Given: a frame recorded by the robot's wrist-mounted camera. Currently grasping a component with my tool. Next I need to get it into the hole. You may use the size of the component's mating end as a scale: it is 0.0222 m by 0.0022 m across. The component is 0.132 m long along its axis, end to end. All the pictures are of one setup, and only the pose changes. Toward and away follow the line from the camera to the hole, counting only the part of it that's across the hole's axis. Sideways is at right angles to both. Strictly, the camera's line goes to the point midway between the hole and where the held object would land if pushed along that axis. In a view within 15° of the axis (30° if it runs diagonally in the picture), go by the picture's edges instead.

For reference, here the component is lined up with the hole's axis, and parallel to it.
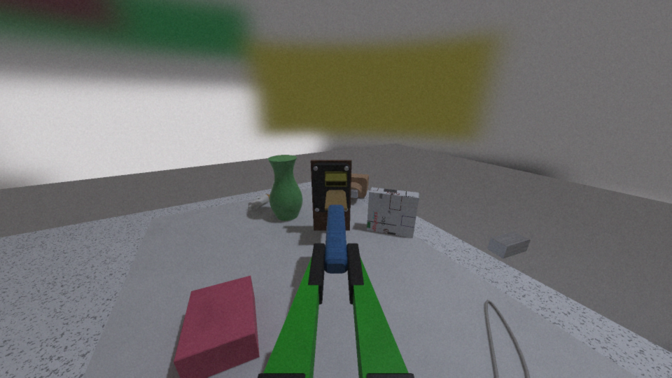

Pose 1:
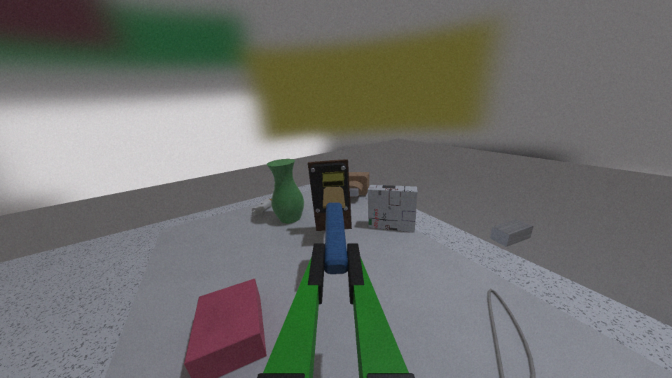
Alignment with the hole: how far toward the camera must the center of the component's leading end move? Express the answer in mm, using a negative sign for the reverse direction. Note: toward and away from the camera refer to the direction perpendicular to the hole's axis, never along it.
-6.1
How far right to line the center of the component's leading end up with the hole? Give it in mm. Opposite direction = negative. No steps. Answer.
-0.3
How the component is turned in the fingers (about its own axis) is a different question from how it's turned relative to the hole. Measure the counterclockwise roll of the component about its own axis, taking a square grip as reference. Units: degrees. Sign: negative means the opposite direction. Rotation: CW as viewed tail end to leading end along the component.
0
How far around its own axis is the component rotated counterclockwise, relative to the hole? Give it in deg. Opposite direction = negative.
-4
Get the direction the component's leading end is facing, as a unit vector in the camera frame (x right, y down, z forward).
[-0.03, -0.41, 0.91]

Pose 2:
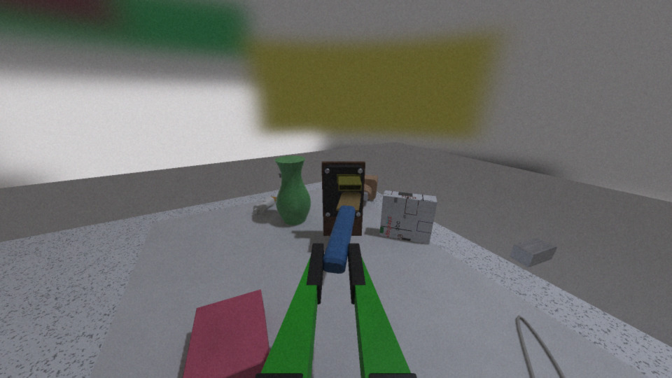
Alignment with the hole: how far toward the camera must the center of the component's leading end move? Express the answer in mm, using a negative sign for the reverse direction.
4.2
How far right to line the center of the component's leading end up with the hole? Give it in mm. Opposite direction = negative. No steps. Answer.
-1.4
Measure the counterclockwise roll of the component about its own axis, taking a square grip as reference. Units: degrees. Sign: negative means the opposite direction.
0
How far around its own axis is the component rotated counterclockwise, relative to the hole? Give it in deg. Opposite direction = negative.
0
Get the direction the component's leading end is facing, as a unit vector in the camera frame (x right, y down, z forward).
[0.16, -0.35, 0.92]

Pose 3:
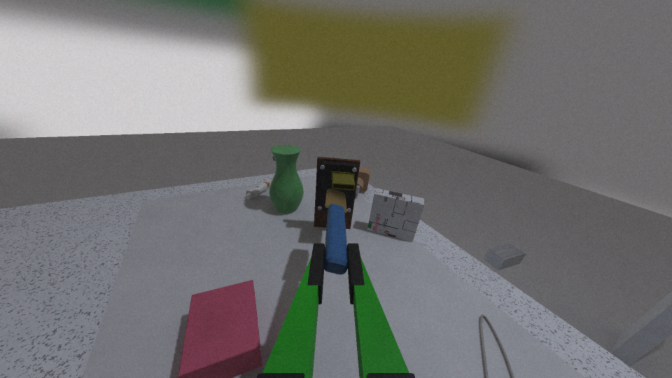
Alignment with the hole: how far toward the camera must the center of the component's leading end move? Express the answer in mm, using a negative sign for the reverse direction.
-1.5
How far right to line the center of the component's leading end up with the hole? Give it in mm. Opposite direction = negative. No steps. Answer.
9.5
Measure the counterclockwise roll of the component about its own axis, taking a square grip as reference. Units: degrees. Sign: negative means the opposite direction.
-17
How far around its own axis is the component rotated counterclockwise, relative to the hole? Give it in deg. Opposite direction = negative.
-12
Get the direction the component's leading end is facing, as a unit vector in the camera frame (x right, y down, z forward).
[0.00, -0.37, 0.93]

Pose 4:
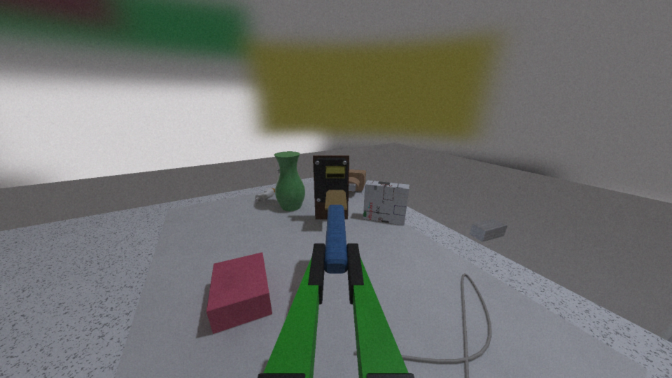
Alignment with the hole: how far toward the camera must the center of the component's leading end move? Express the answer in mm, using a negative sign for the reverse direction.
-3.2
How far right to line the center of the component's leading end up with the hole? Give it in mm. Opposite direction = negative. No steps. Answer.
-0.9
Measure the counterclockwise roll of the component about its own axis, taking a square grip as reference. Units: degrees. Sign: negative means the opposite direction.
0
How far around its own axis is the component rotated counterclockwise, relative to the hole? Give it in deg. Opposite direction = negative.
0
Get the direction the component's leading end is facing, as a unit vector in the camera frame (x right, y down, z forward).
[0.00, -0.37, 0.93]

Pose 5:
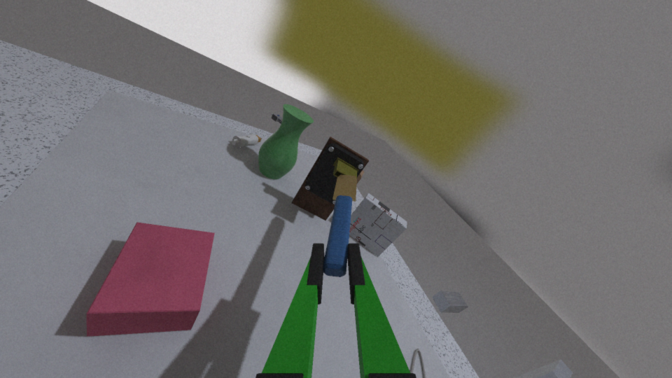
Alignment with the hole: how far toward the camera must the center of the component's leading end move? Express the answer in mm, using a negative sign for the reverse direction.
-4.3
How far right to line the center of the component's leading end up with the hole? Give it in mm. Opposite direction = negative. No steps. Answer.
-2.7
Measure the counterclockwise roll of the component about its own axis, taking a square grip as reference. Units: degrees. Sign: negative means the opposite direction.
-1
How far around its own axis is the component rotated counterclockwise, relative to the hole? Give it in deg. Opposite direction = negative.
29
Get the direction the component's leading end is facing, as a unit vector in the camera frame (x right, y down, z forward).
[0.11, -0.53, 0.84]

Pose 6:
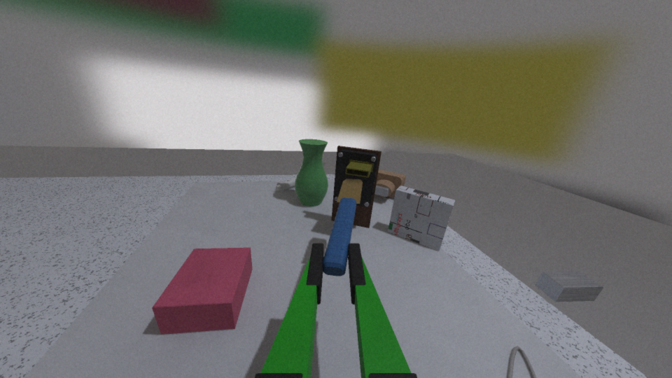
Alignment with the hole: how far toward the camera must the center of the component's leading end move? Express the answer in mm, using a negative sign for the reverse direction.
5.9
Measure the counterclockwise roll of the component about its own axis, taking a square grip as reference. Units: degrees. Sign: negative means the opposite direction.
2
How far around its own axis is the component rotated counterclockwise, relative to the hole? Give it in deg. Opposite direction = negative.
5
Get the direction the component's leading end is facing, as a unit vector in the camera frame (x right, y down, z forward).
[0.17, -0.49, 0.86]

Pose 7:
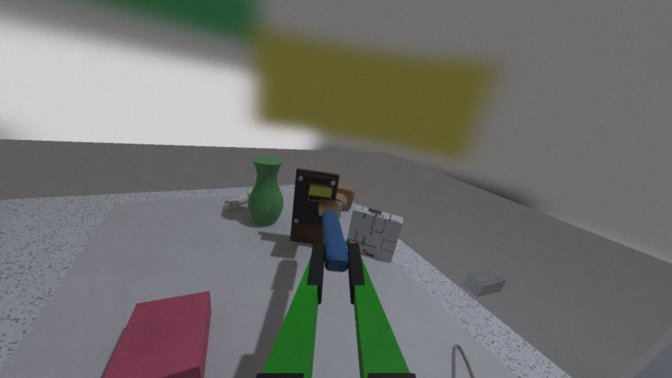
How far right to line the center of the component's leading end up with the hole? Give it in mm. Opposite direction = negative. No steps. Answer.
-10.1
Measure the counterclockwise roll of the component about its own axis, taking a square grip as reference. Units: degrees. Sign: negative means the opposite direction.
-10
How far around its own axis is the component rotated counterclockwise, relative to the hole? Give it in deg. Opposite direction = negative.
-1
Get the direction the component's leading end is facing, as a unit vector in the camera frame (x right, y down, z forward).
[-0.09, -0.27, 0.96]
